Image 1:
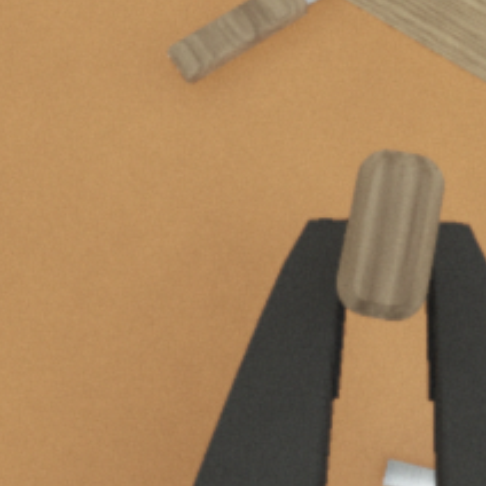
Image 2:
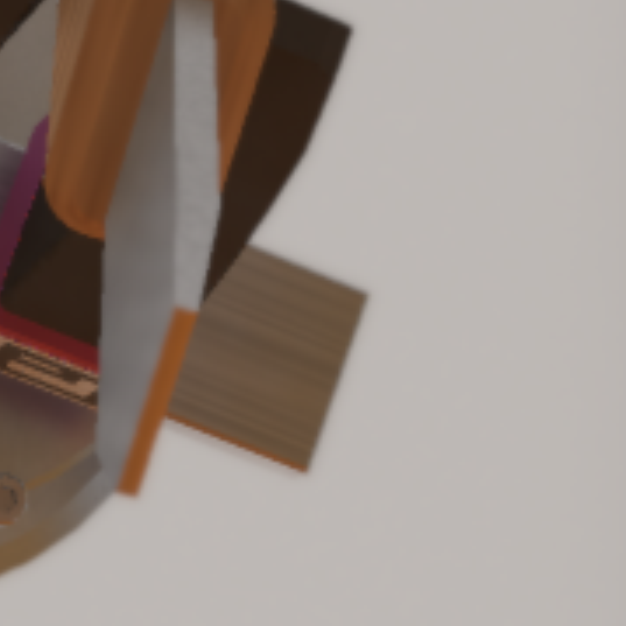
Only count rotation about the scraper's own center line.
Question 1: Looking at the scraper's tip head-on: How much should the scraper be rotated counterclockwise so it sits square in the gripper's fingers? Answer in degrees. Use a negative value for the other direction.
-9
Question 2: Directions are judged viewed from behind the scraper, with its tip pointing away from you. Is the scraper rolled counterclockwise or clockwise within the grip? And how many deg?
Clockwise, 9 degrees
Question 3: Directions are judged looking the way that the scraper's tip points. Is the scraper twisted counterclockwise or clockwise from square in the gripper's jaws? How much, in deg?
Clockwise, 9 degrees
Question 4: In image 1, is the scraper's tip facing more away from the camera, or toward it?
Away
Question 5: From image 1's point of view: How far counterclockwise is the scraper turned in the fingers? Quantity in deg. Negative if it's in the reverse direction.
-9
